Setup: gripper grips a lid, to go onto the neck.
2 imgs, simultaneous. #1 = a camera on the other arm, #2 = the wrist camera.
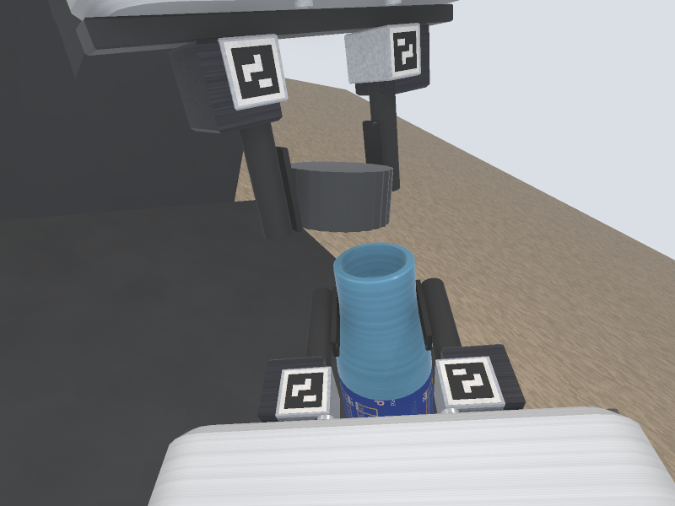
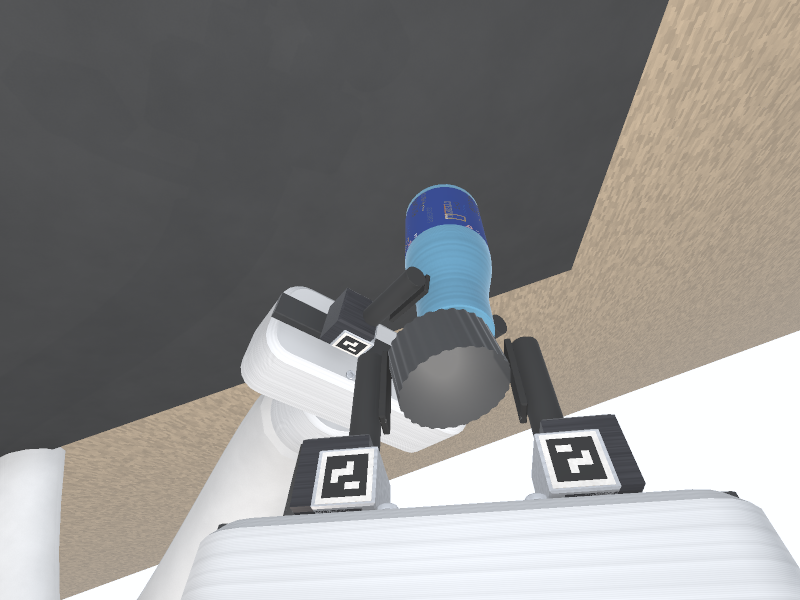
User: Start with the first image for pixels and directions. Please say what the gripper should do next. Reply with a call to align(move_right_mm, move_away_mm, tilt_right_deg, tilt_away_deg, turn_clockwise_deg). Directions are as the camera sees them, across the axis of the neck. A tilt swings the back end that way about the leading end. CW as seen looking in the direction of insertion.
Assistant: align(12.1, -3.7, -9, -9, 0)
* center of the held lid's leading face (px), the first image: (337, 218)
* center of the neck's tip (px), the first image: (373, 260)
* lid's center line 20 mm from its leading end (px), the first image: (339, 167)
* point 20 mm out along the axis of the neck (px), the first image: (368, 214)
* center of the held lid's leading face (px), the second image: (439, 350)
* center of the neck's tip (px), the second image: (456, 335)
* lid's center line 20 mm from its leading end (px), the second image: (455, 389)
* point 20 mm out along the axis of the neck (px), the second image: (460, 370)
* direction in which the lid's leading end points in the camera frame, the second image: [-0.20, -0.58, 0.79]
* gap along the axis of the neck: 18.5 mm
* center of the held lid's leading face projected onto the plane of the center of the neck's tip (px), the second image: (437, 318)
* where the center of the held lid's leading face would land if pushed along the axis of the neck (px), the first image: (343, 259)

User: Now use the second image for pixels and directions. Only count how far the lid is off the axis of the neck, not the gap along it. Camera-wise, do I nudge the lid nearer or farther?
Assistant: farther

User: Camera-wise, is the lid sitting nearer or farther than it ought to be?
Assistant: nearer
